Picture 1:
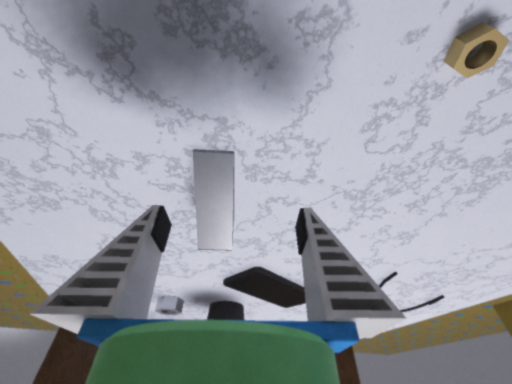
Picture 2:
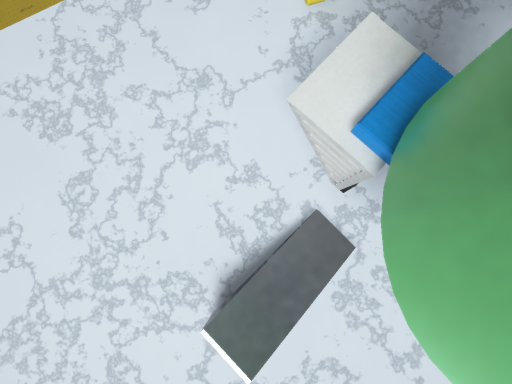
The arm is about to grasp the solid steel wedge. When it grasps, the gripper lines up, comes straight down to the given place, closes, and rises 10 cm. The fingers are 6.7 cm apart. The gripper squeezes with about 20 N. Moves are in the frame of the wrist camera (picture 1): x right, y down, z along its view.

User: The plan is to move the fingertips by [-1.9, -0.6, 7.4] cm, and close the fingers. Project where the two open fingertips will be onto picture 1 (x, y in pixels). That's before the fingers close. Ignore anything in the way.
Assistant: [178, 199] and [259, 201]

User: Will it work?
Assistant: Yes.
